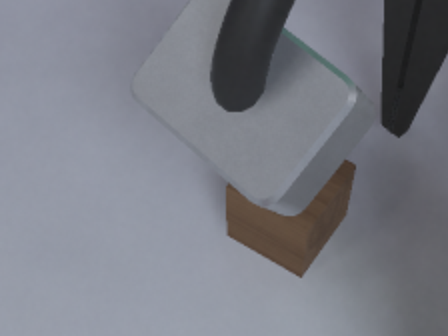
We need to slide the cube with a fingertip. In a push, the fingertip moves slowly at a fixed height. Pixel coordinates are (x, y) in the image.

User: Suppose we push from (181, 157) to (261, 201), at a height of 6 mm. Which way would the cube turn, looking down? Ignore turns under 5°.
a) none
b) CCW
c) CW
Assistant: a
